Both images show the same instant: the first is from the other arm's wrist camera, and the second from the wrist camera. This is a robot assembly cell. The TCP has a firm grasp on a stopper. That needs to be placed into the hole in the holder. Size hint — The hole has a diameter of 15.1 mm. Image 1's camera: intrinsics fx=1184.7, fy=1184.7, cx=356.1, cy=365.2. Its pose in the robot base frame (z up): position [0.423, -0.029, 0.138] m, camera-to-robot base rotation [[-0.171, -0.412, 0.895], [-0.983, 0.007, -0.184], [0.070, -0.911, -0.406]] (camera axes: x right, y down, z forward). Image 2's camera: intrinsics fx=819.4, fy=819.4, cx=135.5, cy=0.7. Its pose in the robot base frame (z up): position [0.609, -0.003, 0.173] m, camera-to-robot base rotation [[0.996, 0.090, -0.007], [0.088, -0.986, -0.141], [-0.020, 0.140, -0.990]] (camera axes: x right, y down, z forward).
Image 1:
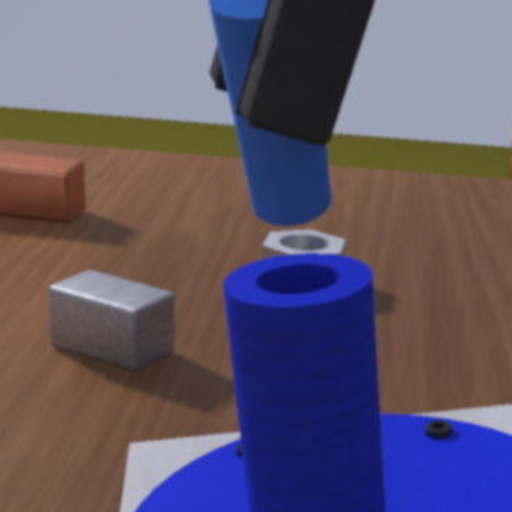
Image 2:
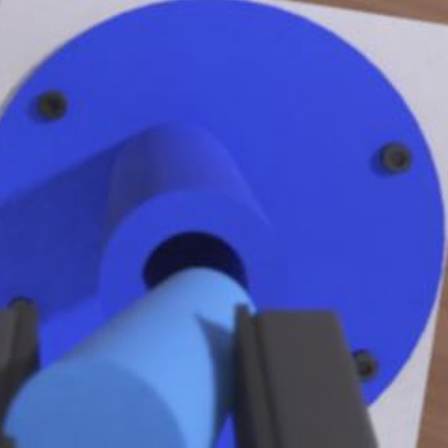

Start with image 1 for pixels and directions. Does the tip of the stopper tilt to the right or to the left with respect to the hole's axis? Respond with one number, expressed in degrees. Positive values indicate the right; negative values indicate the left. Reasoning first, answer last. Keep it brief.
Tip at [291, 202]
30 mm back along its center line: [267, 44]
If it were straight, that would be at [276, 23]
The difference has a component of 10.7 px to the left
At about 6.3 px/mm, that's 10.7 / 6.3 = 1.7 mm
Its rear end leans asin(1.7 / 30) = 3° that way, so its tip points to the right
So: 3
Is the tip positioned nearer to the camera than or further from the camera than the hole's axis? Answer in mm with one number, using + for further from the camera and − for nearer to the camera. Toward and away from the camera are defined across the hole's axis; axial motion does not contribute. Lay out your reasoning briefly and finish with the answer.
Image 1: tip at [291, 202], hole at [297, 278]
Image 2: tip at [202, 327], hole at [194, 284]
Let g be the gap along the axis, d the offset away from image 1's camera, and s the offset to the right in image 1
s ≈ 0.1 mm
In image 1 it looks 13.2 mm out along the axis: 0.94 g + 0.35 d = 13.2
In image 2 it looks 0.0 mm across the axis (right is positive): 0.93 d - 0.37 s = 0.0
Solving: g = 14.0 mm, d = 0.0 mm
So: 0.0
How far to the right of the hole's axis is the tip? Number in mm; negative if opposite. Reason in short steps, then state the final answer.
Tip at [291, 202], hole at [297, 278]
Gap along the axis ≈ 14.1 mm
Pushed straight in, it lands at [298, 278]
Its miss has a component of 0.5 px to the right
Scale that way ≈ 5.63 px/mm
Offset = 0.5 / 5.63 = 0.1 mm
So: 0.1
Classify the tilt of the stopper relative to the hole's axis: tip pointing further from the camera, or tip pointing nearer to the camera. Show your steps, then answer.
If it were straight, the stopper would be seen about 73° from end-on
It's seen about 55° from end-on
Its rear end leans 73 - 55 = 18° nearer to the camera, so its tip points further from the camera
So: Further
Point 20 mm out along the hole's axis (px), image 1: [288, 168]
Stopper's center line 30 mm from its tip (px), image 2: [126, 421]
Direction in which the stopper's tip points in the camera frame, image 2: [0.30, 0.10, 0.95]
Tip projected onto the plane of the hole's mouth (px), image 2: [194, 285]
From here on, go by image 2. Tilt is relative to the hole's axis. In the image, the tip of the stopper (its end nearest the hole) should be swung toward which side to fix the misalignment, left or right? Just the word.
left
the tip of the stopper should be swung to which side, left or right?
left
